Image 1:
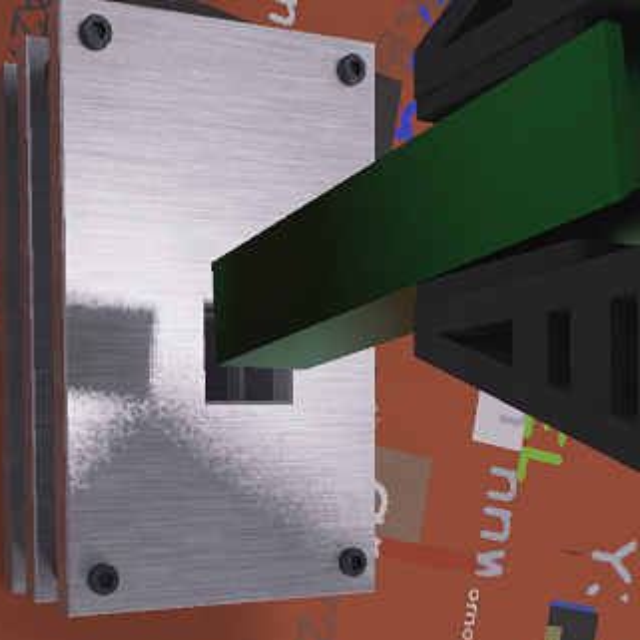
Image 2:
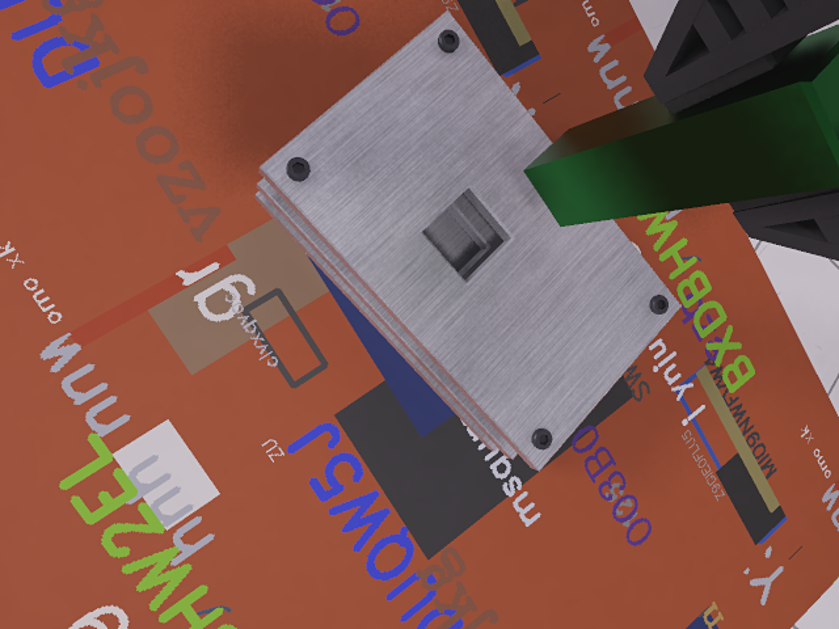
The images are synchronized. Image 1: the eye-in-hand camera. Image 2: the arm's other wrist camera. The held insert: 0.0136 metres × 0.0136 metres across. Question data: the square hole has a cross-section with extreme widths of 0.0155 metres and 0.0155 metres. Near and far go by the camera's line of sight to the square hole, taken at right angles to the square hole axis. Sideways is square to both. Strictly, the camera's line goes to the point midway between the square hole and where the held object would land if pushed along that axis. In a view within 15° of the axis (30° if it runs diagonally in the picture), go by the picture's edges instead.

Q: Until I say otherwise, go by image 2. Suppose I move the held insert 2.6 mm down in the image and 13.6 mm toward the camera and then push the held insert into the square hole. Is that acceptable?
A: Not yet. Tilt the held insert's tail end 7° up in the image and 3° toward the camera, pivoting on its tip. Then make that move, and push it straight in.
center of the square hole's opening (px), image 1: (249, 352)
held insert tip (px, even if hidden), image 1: (256, 318)
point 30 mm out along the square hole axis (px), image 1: (384, 326)
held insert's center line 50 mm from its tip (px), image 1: (617, 150)
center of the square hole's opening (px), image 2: (468, 234)
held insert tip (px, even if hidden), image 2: (562, 178)
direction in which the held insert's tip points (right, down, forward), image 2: [-0.38, -0.06, 0.92]
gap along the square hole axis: 21.8 mm
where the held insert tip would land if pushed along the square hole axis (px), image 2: (513, 202)
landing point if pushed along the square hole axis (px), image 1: (173, 338)
